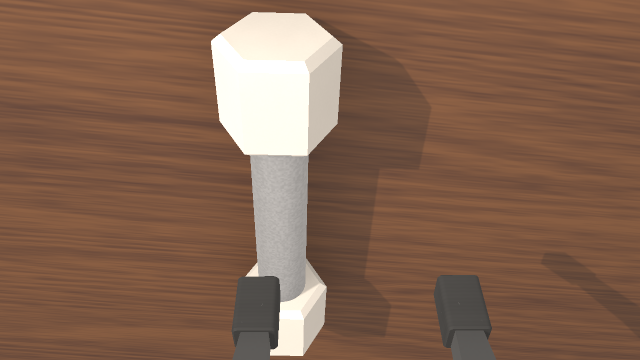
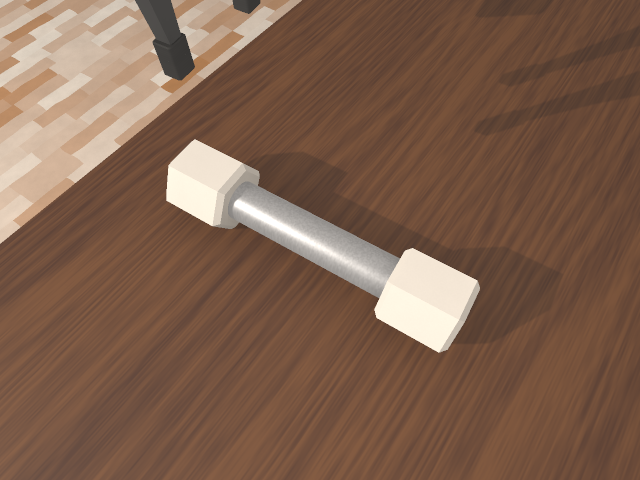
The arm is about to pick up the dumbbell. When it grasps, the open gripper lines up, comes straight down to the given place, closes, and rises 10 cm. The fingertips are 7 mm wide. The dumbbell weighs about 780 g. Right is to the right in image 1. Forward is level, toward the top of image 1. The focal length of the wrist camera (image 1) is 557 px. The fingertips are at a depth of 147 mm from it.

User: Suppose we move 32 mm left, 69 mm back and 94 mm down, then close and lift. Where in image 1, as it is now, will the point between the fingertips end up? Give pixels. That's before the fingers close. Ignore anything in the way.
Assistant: (273, 213)

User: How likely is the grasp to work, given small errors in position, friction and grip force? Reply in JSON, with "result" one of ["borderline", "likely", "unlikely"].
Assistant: {"result": "likely"}
